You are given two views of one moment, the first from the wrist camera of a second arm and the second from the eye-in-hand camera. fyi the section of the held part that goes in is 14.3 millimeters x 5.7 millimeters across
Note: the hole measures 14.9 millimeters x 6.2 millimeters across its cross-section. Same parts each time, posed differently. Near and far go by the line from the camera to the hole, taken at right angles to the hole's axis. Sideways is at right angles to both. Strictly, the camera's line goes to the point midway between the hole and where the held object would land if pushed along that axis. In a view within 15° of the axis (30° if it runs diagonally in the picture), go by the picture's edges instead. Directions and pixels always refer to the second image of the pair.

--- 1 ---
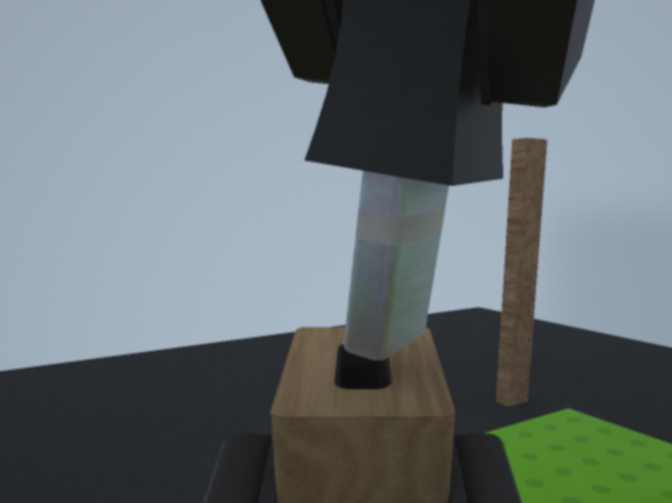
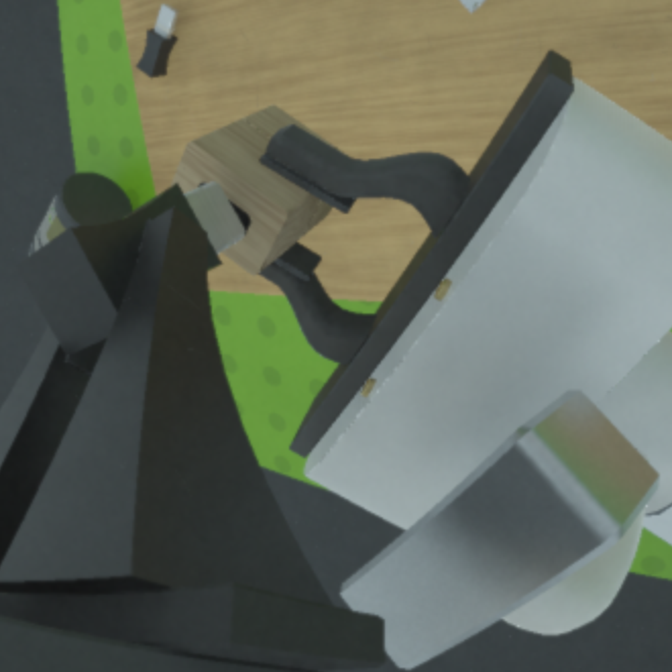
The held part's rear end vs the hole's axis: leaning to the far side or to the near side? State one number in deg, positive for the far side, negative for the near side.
-6

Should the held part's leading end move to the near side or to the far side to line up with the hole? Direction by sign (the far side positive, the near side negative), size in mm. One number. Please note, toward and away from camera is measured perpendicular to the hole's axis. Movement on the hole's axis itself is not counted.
3.6

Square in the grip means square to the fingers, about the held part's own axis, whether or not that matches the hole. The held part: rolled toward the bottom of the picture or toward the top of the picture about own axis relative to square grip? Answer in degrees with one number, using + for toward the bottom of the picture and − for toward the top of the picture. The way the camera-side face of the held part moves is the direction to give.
0

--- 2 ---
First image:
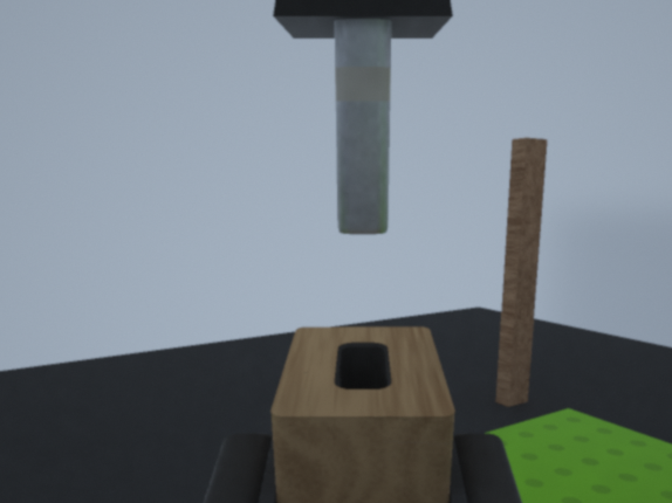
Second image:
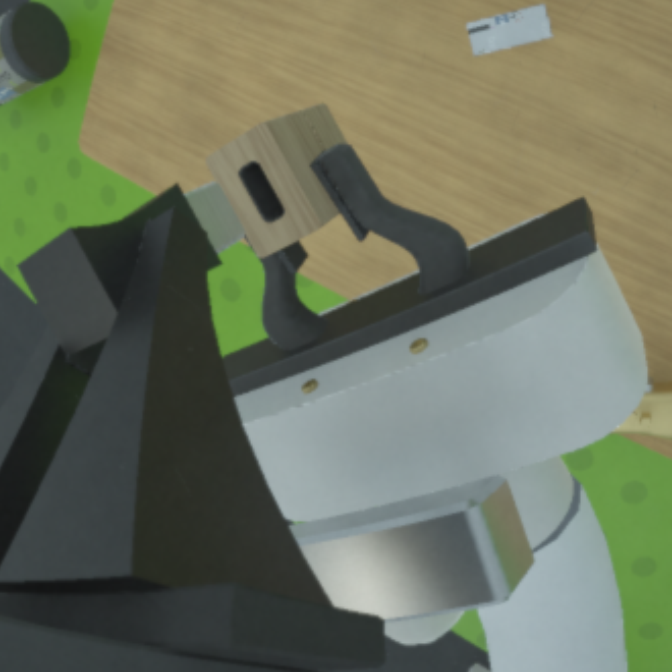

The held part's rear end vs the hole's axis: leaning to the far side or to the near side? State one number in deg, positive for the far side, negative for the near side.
0

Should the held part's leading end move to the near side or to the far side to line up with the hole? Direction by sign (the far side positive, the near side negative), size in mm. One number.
0.0

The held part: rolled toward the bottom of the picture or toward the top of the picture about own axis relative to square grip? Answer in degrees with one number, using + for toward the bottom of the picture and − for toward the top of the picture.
0

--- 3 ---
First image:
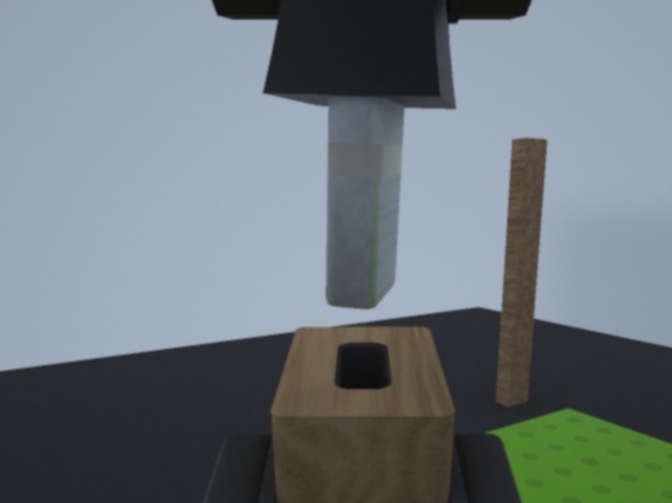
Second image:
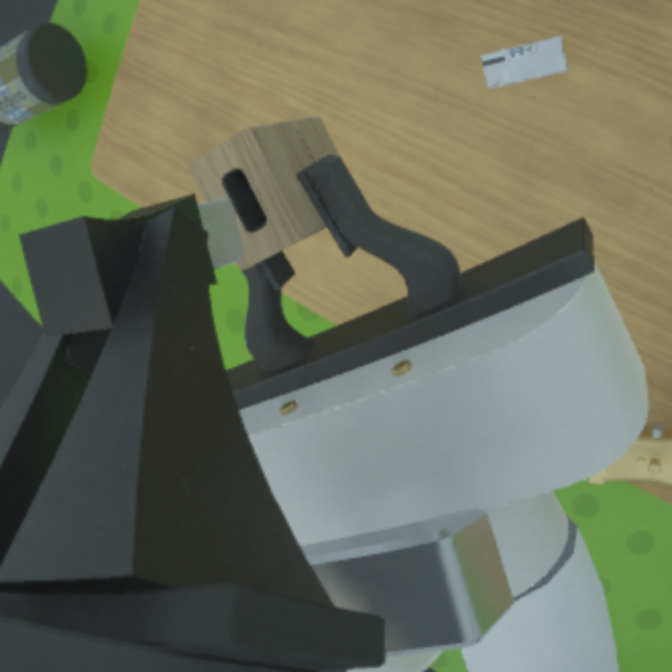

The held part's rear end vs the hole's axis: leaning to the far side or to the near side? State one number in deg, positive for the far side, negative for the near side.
-2

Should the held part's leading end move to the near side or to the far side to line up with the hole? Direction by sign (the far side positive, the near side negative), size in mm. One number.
0.7

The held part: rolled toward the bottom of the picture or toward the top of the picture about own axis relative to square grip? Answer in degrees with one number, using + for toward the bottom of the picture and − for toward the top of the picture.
13

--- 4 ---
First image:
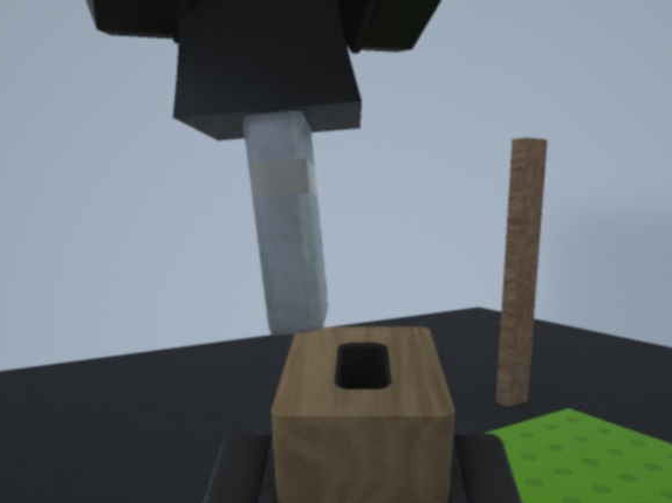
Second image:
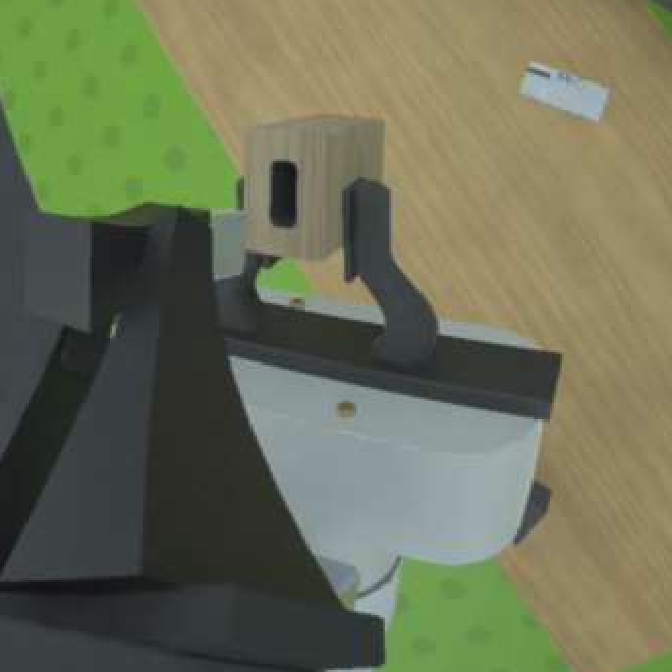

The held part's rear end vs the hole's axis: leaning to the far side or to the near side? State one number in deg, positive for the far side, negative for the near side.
0

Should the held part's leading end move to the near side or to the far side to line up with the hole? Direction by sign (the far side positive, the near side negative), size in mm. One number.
-10.6

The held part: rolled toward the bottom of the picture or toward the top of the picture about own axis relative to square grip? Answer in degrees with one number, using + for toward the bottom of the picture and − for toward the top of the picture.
31

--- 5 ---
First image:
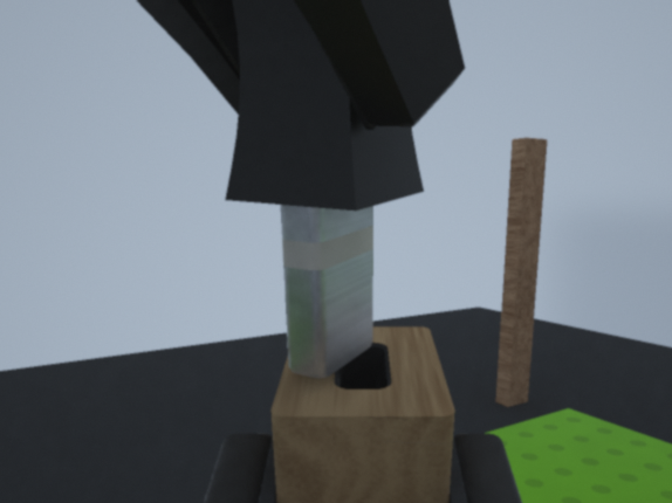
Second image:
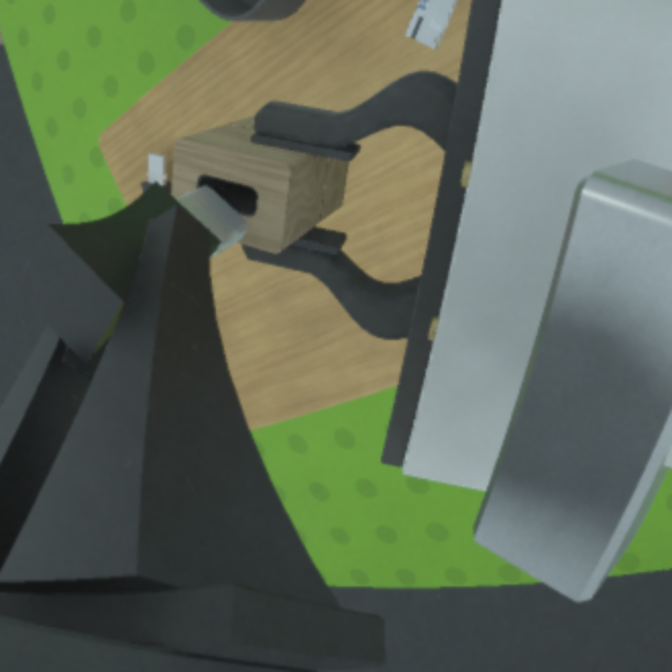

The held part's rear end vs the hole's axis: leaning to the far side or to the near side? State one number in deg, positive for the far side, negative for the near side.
0

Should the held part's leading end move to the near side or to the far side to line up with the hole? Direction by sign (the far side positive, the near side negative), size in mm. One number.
-2.5

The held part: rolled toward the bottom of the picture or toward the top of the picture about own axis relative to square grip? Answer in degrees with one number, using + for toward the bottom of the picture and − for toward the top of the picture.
-22

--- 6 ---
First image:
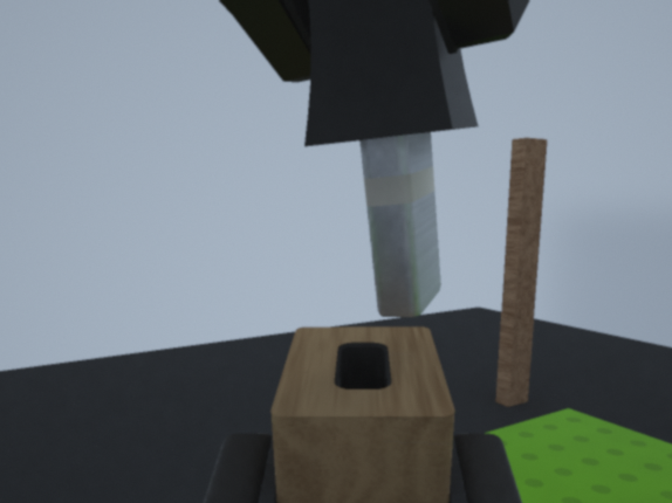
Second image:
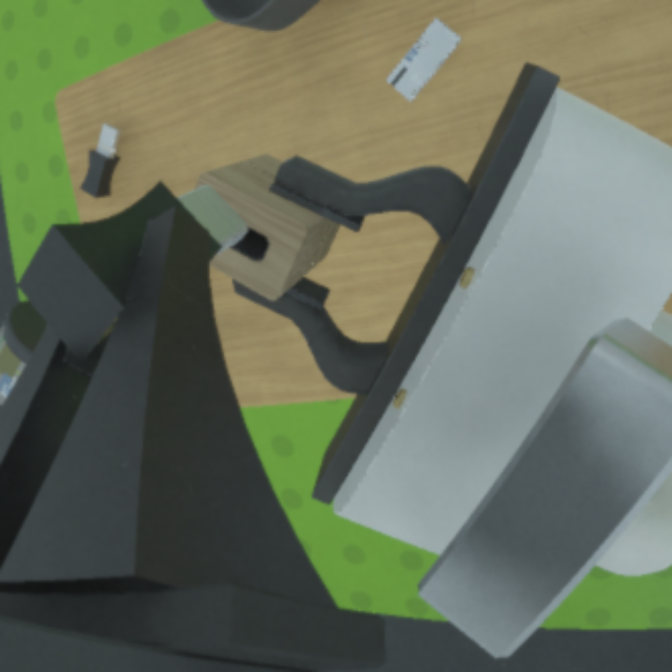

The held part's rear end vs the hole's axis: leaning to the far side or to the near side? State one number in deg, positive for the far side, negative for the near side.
6

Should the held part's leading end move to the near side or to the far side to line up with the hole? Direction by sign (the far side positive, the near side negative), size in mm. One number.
3.1

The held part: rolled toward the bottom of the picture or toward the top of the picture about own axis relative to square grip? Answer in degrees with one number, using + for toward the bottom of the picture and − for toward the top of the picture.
-17
